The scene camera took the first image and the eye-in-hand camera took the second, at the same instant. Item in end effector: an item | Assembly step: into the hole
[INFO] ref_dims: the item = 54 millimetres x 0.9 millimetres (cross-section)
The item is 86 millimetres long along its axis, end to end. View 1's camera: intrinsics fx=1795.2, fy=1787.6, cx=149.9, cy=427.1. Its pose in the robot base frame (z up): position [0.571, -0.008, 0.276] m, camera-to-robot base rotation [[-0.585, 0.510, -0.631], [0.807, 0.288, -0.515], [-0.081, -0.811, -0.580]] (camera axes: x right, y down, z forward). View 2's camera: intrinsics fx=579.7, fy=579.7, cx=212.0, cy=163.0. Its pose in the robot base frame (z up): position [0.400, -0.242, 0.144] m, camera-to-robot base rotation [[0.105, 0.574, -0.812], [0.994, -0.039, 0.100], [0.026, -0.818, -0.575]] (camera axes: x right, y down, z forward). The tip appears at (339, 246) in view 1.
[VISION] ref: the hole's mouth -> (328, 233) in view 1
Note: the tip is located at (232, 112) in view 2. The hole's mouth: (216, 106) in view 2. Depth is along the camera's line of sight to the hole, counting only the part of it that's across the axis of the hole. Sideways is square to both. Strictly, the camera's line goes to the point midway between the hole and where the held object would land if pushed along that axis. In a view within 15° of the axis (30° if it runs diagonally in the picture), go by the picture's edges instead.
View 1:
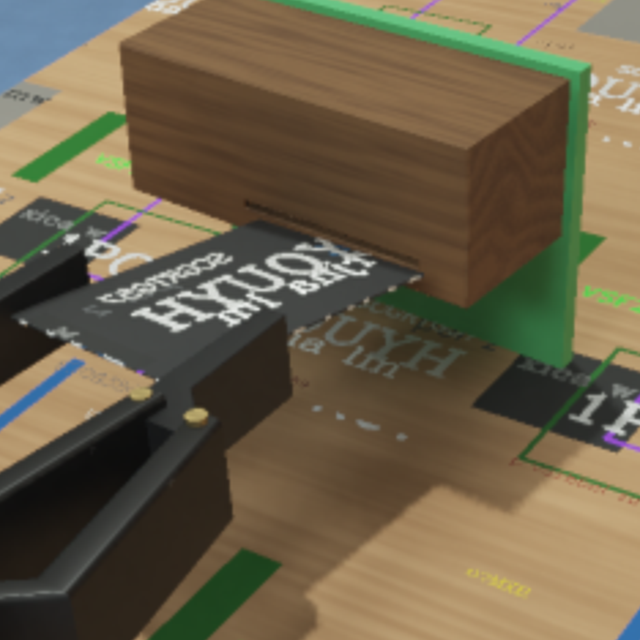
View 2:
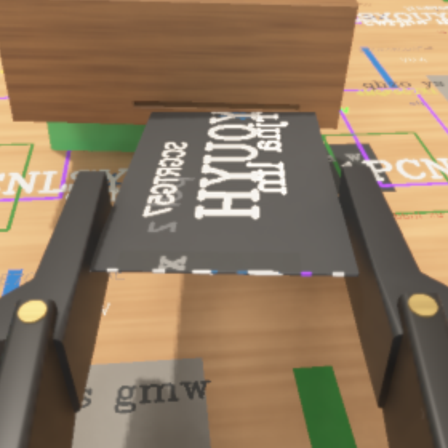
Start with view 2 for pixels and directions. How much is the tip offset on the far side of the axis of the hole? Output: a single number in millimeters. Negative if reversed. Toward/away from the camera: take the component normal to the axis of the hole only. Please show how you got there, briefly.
View 2: tip at (232, 112), hole at (216, 106)
View 1: tip at (339, 246), hole at (328, 233)
Let g be the gap along the axis, d the offset away from view 2's camera, and s the offset to the right in view 2
s ≈ 5.3 mm
In view 2 it looks 2.1 mm out along the axis: 0.49 g + 0.87 d - 0.02 s = 2.1
In view 1 it looks -0.5 mm out along the axis: 0.73 g + 0.43 d - 0.53 s = -0.5
Solving: g = 2.5 mm, d = 1.1 mm
Answer: +1.1

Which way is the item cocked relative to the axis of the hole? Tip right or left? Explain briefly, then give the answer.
Tip at (232, 112)
50 mm back along its center line: (227, 185)
If it were straight, that would be at (237, 209)
The difference has a component of 9.7 px left
At about 3.89 px/mm, that's 9.7 / 3.89 = 2.5 mm
Its back end leans asin(2.5 / 50) = 3° that way, so its tip points right
Answer: right

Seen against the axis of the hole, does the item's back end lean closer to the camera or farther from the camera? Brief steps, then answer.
Tip at (232, 112)
50 mm back along its center line: (227, 185)
If it were straight, that would be at (237, 209)
The difference has a component of 22.5 px closer to the camera
At about 3.05 px/mm, that's 22.5 / 3.05 = 7.4 mm
Its back end leans asin(7.4 / 50) = 9° that way, so its tip points farther from the camera
Answer: closer

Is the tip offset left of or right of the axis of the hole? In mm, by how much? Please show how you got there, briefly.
Tip at (232, 112), hole at (216, 106)
Gap along the axis ≈ 2.5 mm
Pushed straight in, it lands at (232, 108)
Its miss has a component of 16.0 px right
Scale that way ≈ 3.0 px/mm
Offset = 16.0 / 3.0 = 5.3 mm
Answer: right, 5.3 mm

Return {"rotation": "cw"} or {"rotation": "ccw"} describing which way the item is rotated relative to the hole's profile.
{"rotation": "ccw"}

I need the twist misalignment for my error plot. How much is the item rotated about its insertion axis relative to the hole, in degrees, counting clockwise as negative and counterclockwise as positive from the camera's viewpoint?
3°

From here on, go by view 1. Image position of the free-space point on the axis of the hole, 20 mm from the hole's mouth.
(278, 266)

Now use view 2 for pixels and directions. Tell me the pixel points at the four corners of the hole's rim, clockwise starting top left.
(135, 102), (297, 105), (296, 110), (135, 106)

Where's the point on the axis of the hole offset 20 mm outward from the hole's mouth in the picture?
(216, 138)

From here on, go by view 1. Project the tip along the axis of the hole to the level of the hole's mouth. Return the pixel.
(345, 242)
